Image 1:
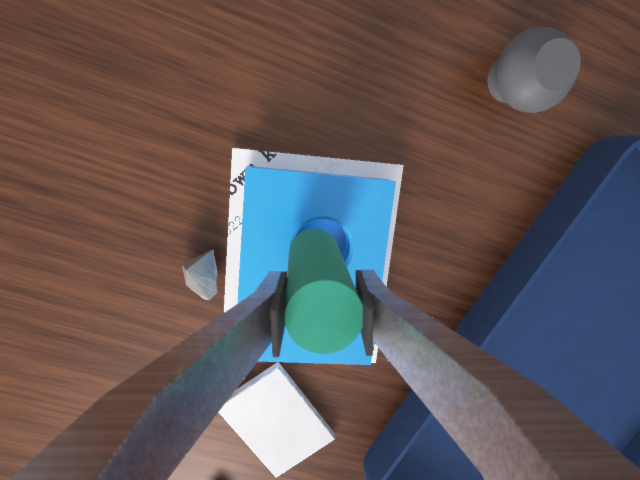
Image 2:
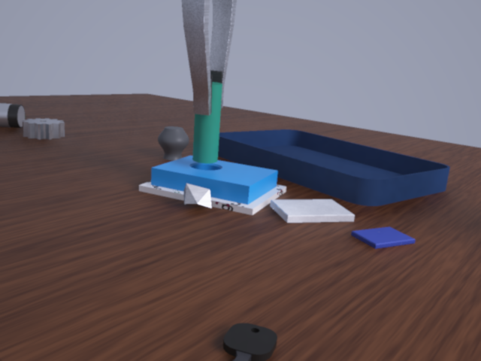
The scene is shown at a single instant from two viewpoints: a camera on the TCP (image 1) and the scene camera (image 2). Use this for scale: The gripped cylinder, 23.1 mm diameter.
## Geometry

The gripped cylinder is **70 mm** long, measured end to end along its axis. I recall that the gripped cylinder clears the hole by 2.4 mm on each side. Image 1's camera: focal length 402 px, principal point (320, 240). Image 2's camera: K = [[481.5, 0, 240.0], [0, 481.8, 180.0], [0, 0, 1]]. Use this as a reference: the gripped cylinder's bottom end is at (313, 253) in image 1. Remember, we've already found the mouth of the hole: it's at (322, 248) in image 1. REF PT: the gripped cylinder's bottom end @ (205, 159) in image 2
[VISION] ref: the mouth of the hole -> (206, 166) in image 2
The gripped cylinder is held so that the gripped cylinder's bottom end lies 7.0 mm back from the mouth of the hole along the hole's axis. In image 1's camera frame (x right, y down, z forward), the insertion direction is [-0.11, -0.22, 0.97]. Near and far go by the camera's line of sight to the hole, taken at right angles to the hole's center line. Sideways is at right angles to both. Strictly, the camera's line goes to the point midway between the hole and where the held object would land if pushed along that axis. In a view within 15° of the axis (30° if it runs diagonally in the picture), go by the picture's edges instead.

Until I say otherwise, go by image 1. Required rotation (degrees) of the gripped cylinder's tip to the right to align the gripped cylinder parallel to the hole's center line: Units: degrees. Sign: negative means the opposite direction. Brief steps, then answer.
Tip at (313, 253)
50 mm back along its center line: (320, 292)
If it were straight, that would be at (328, 290)
The difference has a component of 8.1 px to the left
At about 2.95 px/mm, that's 8.1 / 2.95 = 2.7 mm
Its back end leans asin(2.7 / 50) = 3° that way, so its tip points to the right
So: -3
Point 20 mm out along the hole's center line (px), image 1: (327, 259)
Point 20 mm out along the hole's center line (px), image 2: (207, 145)
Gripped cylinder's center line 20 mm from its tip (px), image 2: (206, 138)
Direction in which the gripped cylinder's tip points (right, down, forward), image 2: [-0.08, 0.95, 0.31]
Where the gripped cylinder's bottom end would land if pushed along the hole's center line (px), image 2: (204, 167)
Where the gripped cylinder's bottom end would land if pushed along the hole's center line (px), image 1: (312, 249)
